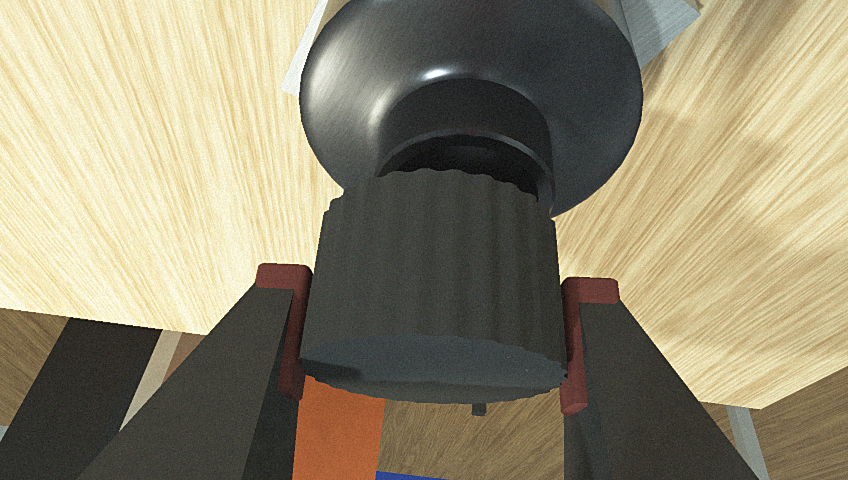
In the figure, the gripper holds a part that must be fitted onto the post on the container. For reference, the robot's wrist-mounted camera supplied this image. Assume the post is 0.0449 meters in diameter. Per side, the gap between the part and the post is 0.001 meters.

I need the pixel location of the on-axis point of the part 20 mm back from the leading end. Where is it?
(434, 320)

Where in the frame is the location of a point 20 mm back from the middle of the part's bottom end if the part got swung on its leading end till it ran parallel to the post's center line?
(431, 314)

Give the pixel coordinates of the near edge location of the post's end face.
(468, 134)

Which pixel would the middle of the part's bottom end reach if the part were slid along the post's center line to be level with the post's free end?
(441, 198)

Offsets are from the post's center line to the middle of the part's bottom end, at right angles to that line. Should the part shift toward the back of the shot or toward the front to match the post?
Toward the back

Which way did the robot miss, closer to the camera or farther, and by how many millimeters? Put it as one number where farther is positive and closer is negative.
-1 mm

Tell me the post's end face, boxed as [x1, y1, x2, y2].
[374, 134, 551, 253]

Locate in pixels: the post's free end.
(461, 202)

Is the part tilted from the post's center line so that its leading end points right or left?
Left

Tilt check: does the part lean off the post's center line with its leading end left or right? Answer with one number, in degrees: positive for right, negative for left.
-2

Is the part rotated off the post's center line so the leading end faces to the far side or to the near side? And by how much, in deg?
8° to the near side

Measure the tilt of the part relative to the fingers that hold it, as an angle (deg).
2

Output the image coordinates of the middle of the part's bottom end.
(437, 237)

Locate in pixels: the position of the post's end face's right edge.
(550, 207)

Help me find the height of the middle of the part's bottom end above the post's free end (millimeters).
12

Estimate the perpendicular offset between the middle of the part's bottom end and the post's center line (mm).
5
